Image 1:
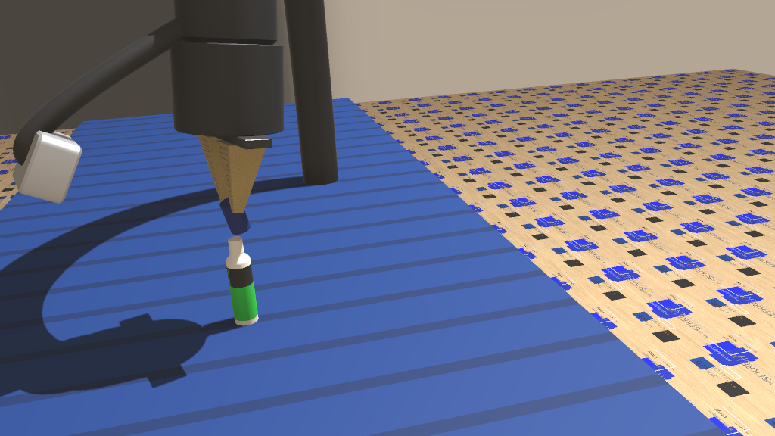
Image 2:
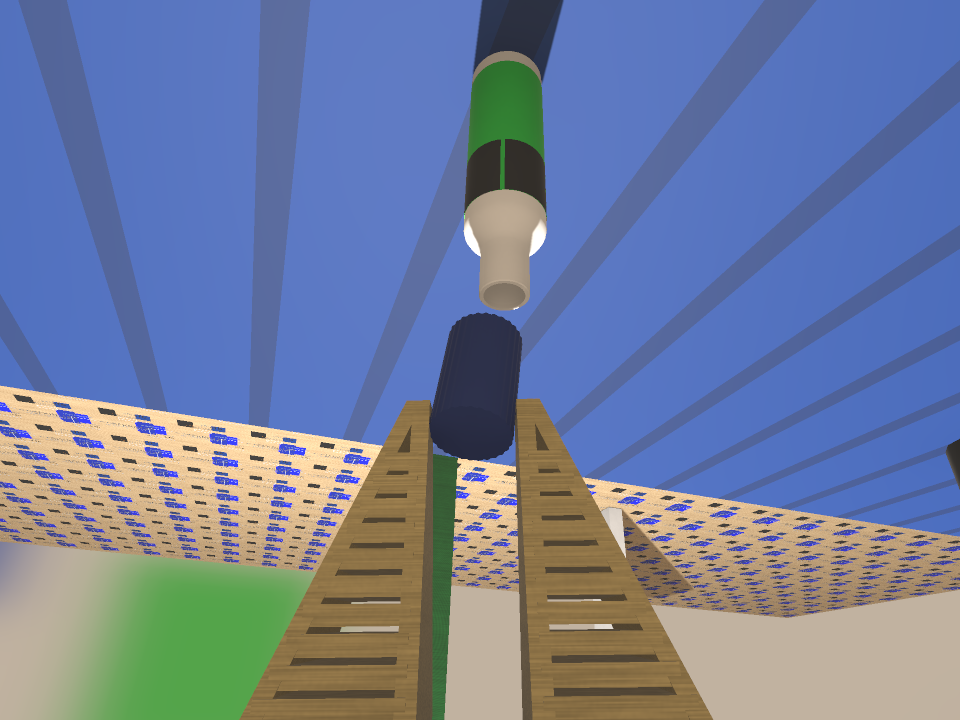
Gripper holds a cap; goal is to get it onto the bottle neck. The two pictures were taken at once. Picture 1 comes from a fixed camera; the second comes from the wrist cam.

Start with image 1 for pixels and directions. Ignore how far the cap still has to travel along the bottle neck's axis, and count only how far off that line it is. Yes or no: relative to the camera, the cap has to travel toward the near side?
No

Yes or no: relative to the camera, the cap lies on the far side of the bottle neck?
No

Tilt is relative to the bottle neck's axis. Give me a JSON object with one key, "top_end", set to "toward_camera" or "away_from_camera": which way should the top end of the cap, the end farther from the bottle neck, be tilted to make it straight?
{"top_end": "away_from_camera"}

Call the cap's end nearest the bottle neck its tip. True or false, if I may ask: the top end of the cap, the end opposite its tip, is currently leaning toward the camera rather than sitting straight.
True

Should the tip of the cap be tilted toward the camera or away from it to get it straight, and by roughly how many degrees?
Toward the camera, 9°

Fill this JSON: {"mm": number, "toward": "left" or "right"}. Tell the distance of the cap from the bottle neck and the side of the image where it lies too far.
{"mm": 5.2, "toward": "right"}

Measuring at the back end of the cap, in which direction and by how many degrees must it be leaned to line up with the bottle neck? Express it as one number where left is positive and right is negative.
-12°
